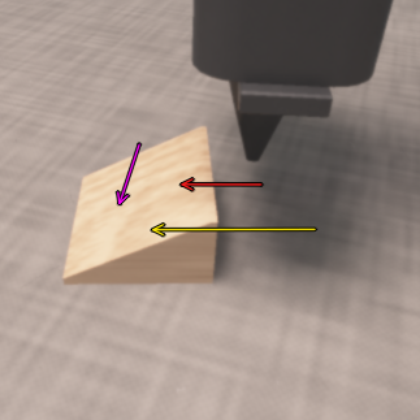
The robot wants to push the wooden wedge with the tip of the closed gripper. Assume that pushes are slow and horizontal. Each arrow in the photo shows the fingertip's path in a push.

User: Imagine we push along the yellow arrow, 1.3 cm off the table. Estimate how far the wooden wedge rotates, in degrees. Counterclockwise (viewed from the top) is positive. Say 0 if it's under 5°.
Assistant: -31

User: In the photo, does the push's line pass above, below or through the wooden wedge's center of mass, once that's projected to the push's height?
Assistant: Below it

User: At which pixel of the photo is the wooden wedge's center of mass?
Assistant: (159, 208)

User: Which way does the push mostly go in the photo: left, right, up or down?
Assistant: left

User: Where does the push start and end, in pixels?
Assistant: From (315, 229) to (153, 229)
